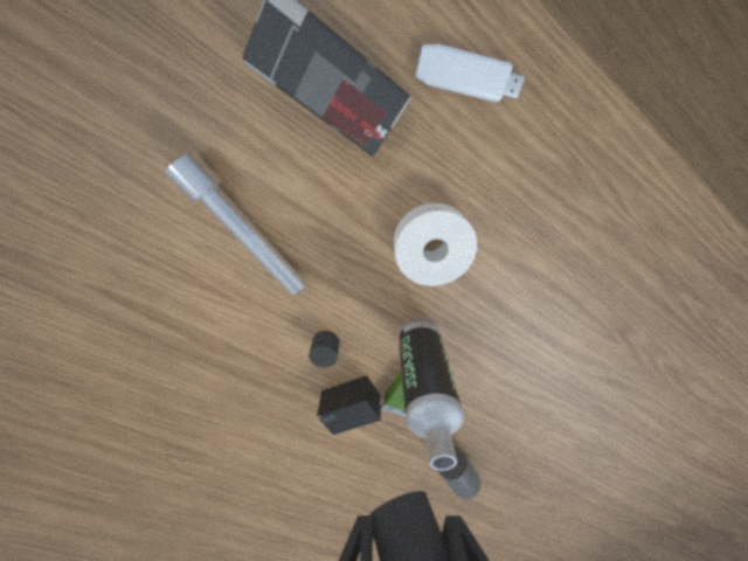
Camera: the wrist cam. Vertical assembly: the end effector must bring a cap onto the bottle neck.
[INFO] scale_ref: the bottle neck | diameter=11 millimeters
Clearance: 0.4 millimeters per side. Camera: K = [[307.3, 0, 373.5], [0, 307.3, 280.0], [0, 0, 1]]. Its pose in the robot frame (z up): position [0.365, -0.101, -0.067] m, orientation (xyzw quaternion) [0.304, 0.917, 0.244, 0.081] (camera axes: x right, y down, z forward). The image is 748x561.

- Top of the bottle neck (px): (443, 462)
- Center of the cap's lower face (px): (397, 505)
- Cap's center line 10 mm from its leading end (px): (411, 548)
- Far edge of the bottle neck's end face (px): (443, 470)
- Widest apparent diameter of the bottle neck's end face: 27 px
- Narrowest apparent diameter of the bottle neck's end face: 15 px
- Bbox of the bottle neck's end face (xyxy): [429, 455, 456, 470]
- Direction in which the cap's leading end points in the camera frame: [-0.31, -0.61, 0.73]
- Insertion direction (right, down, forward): [0.00, -0.50, 0.87]
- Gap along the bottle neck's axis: 27.7 mm
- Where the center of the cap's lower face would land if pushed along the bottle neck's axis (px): (392, 419)
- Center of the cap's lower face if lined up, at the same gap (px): (459, 547)
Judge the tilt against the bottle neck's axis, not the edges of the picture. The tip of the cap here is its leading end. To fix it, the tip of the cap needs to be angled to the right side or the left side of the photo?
It needs to be angled to the right side.
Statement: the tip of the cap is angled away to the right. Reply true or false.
false
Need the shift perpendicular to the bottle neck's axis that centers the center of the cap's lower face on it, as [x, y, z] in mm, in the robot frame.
[-0.8, 35.1, 0.0]
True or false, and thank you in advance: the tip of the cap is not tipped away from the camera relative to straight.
True
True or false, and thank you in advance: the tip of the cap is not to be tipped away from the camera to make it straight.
False
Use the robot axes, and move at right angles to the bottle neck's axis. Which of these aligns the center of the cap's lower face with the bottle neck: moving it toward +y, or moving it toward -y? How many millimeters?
+y, 35.1 mm
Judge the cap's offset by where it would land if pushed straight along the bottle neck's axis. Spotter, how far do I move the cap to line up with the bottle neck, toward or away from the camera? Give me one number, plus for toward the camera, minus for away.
-30.7 mm
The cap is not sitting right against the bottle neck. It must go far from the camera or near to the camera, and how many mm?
Far from the camera, by 30.7 mm.
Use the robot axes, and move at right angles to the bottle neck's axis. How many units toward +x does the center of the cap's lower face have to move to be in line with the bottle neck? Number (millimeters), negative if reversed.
-0.8
